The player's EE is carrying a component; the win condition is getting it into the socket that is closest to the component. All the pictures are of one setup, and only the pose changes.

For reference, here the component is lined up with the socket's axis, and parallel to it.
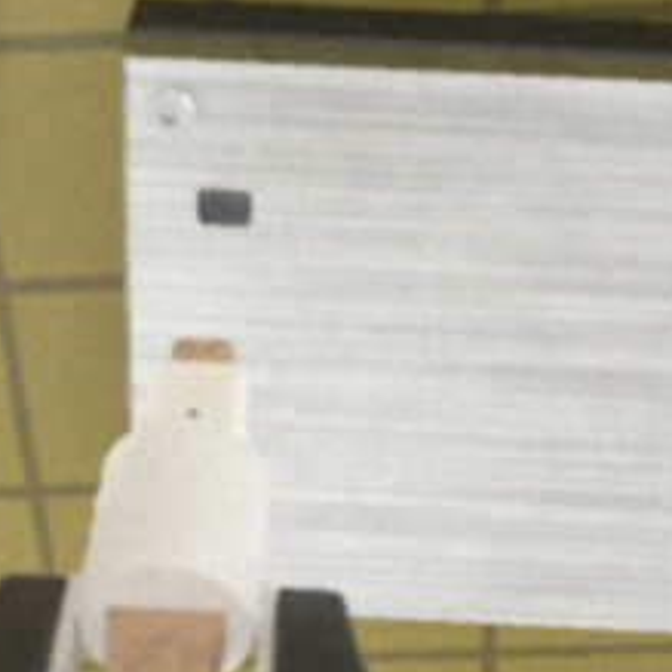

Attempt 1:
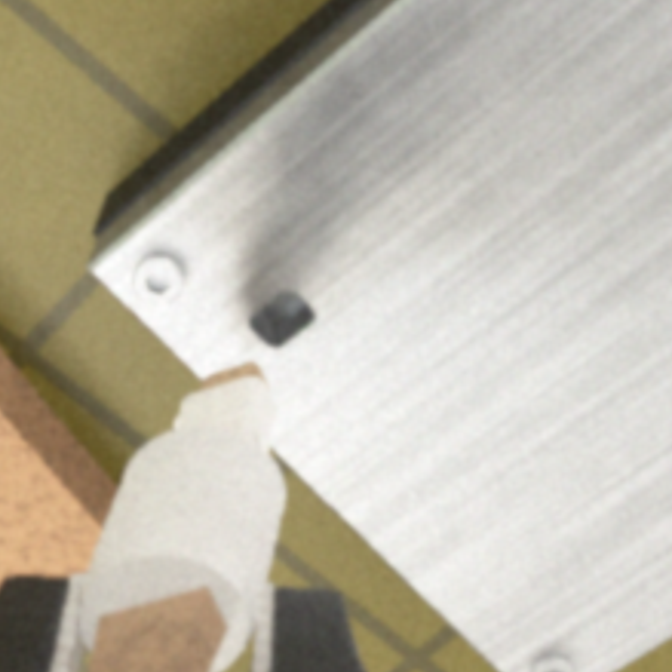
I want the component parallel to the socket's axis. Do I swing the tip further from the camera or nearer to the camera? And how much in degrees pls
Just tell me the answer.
nearer, 3°

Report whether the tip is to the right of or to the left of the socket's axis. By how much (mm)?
left, 4 mm

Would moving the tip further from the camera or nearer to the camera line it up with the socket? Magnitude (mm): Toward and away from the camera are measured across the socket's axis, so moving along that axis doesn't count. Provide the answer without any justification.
nearer, 4 mm

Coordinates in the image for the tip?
[237, 384]

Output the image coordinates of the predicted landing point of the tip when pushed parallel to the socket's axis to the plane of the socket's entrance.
[243, 348]

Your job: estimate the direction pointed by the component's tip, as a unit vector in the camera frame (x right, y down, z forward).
[0.11, -0.51, 0.86]

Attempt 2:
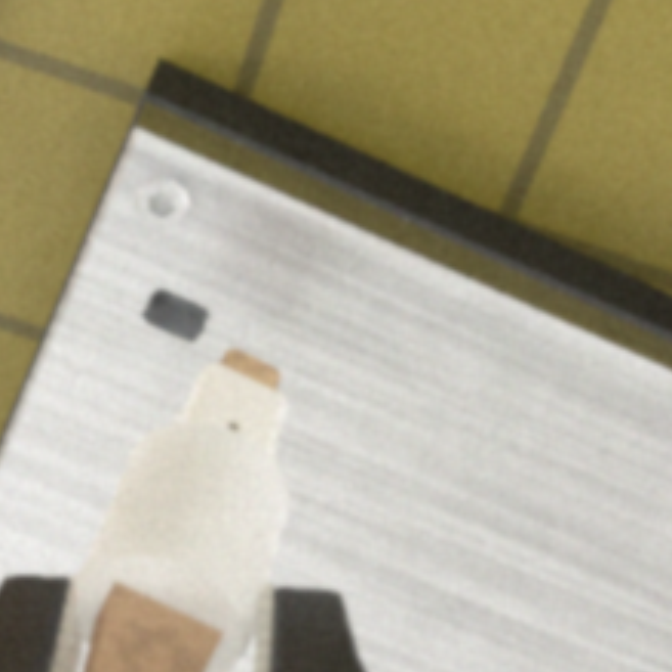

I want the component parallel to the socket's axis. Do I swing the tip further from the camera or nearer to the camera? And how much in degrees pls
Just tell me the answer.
nearer, 1°

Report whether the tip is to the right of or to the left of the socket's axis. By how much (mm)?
right, 9 mm

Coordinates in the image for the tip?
[248, 373]

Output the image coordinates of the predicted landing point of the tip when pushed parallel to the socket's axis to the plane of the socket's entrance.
[258, 322]

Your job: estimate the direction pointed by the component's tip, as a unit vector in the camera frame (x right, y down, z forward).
[0.14, -0.53, 0.83]

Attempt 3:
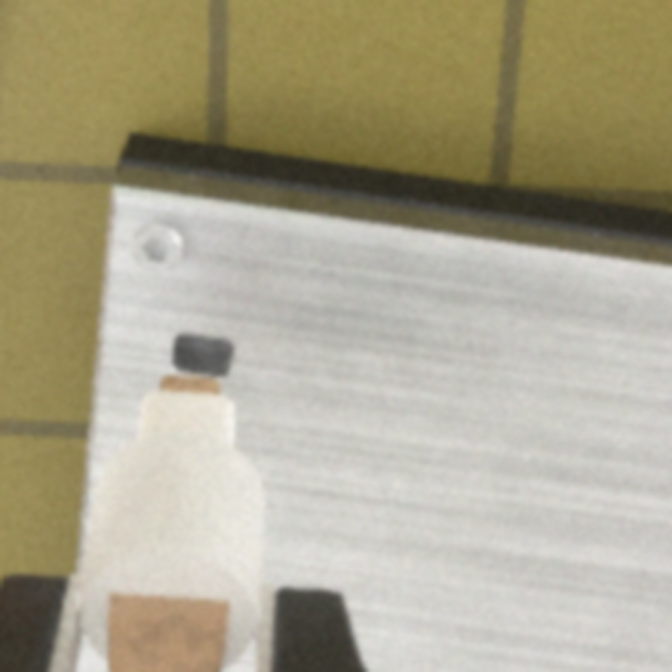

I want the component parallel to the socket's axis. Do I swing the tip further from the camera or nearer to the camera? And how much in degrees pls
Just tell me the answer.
0°

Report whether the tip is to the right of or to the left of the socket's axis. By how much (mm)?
0 mm

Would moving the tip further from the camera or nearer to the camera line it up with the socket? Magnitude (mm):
further, 2 mm

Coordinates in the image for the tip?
[189, 394]

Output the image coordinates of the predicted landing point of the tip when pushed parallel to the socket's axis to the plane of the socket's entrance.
[201, 342]

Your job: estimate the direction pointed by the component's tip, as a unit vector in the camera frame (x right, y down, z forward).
[-0.01, -0.48, 0.88]

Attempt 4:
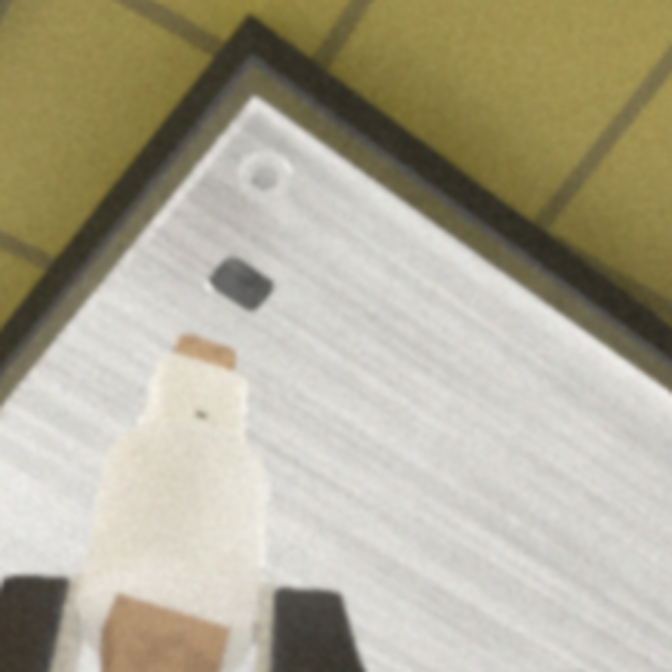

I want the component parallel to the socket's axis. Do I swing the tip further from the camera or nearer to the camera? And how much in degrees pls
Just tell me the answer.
nearer, 3°

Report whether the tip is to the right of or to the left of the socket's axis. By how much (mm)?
left, 4 mm

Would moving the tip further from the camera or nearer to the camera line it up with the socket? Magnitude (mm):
nearer, 1 mm

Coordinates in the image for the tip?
[203, 356]

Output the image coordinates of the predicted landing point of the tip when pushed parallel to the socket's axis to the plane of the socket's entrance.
[202, 298]

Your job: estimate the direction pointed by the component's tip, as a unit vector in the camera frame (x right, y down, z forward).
[0.03, -0.58, 0.81]

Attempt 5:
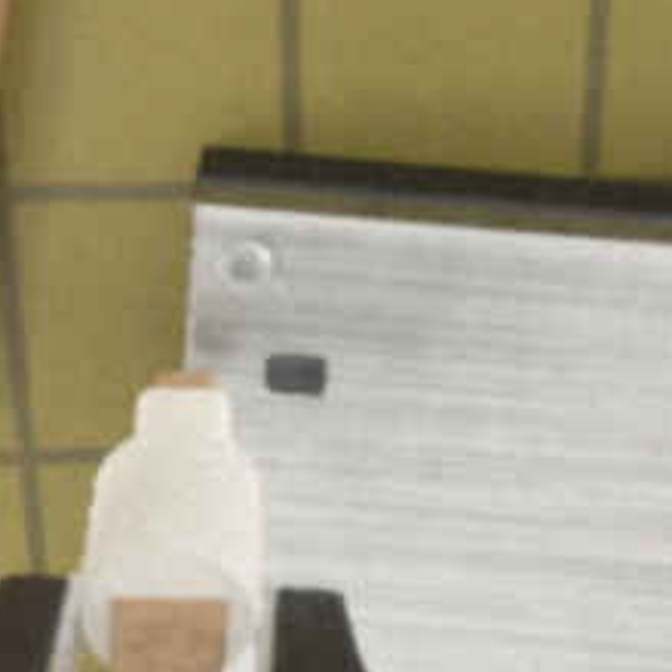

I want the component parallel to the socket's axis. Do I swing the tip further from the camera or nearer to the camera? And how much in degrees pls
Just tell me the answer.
0°

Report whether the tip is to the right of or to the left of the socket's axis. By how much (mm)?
left, 11 mm

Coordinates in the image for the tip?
[186, 390]

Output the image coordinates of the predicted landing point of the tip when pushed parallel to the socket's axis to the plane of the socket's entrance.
[190, 367]

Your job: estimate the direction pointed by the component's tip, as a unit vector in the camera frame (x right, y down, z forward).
[-0.02, -0.49, 0.87]

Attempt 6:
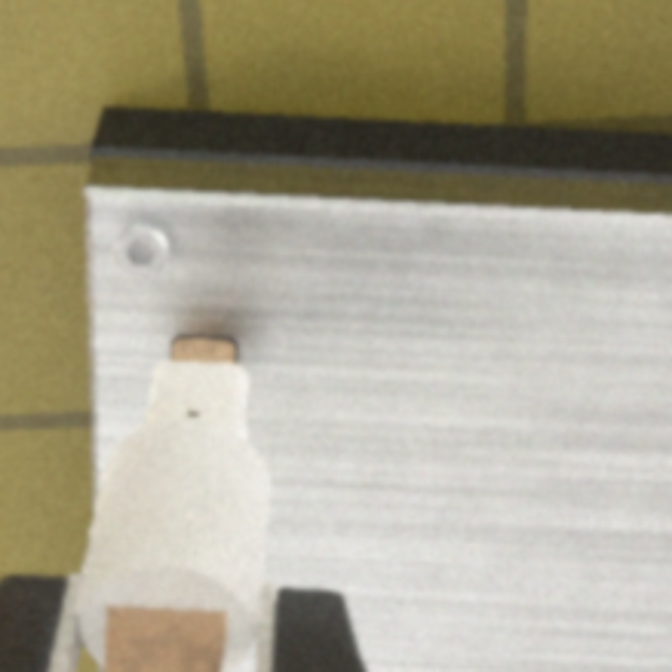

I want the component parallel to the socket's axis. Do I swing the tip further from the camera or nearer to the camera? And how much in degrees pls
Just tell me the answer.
0°

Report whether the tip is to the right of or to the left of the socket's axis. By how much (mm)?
0 mm

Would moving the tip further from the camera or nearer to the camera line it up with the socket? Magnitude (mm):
0 mm

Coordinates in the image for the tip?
[204, 357]

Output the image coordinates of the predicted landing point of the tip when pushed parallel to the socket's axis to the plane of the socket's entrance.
[204, 357]

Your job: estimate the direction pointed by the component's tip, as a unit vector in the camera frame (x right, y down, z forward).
[0.03, -0.58, 0.82]

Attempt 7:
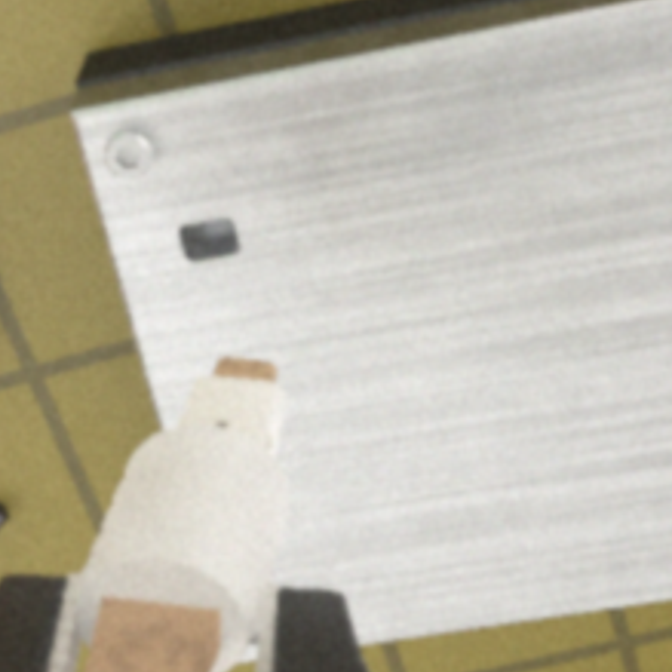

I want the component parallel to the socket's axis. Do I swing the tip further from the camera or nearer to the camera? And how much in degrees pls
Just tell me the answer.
nearer, 1°

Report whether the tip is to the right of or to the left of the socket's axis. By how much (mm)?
right, 6 mm

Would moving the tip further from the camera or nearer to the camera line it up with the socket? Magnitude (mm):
nearer, 2 mm

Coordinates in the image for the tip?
[246, 376]

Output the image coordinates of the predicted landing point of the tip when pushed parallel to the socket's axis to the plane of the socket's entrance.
[259, 264]

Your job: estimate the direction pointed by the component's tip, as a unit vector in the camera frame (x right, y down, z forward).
[0.13, -0.53, 0.84]
